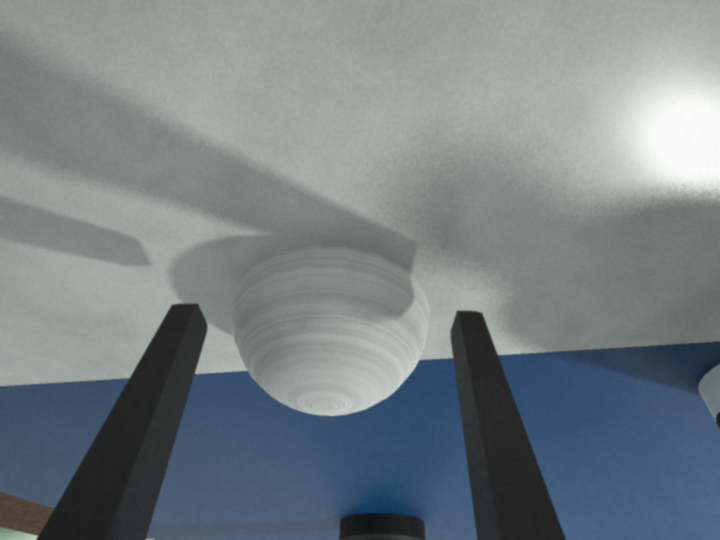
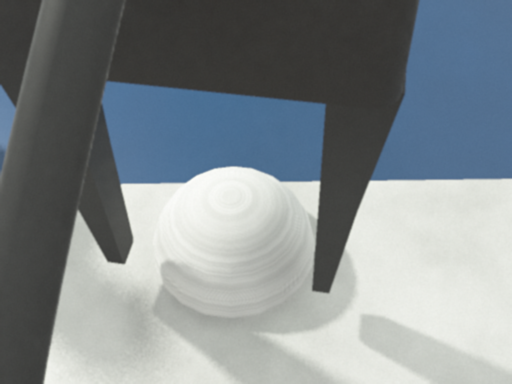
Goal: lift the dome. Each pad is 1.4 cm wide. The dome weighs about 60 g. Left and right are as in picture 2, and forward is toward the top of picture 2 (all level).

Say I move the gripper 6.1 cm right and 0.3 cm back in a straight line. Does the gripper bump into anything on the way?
Yes
